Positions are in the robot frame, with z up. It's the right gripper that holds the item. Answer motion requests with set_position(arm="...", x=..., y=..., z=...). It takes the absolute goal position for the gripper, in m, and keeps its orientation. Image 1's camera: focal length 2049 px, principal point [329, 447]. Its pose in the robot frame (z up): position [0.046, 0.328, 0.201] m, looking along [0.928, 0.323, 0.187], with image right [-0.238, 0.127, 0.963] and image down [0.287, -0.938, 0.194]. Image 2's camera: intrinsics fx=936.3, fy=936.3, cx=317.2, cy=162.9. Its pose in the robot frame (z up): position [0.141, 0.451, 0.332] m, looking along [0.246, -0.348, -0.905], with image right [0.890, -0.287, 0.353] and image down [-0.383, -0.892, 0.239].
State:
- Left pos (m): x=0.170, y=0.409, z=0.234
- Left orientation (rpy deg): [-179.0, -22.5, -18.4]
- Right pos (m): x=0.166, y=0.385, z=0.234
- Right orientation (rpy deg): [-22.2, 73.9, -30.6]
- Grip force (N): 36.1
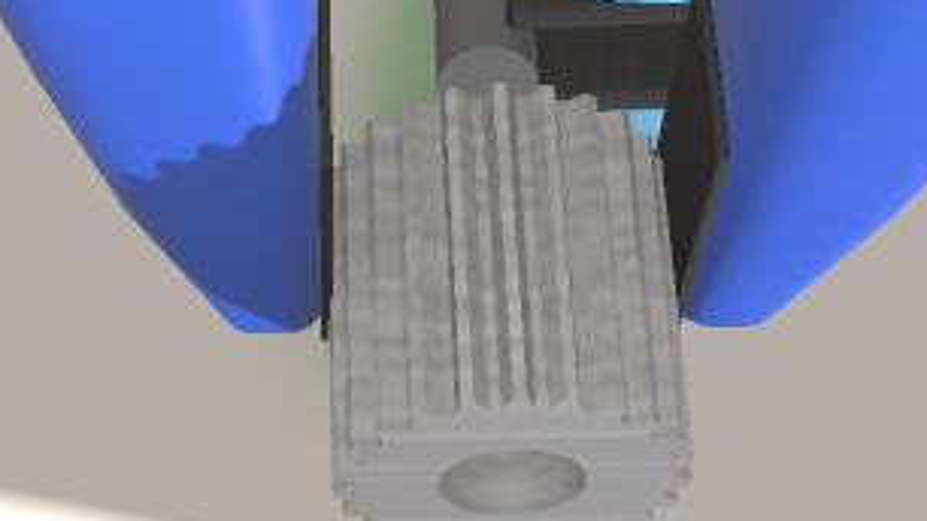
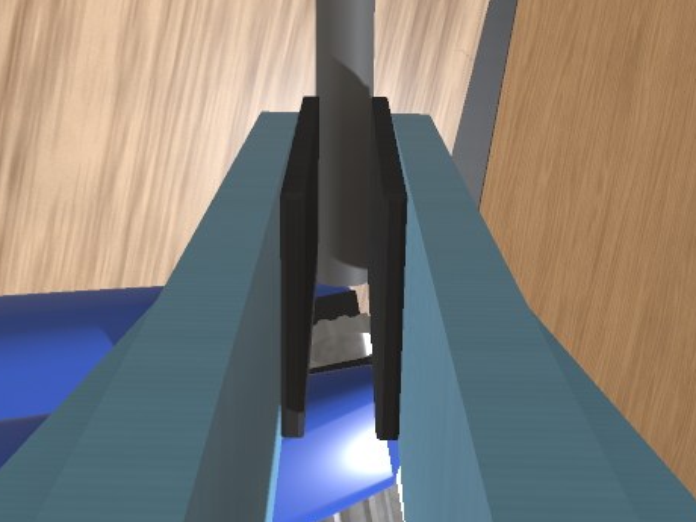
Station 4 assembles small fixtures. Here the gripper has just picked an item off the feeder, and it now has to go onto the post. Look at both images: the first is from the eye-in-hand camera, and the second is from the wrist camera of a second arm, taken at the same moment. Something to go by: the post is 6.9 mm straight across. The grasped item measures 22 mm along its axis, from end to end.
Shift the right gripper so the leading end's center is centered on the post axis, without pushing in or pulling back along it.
set_position(arm="right", x=0.166, y=0.385, z=0.234)

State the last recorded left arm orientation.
[-179.0, -22.5, -18.4]

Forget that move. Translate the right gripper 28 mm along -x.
set_position(arm="right", x=0.138, y=0.385, z=0.234)
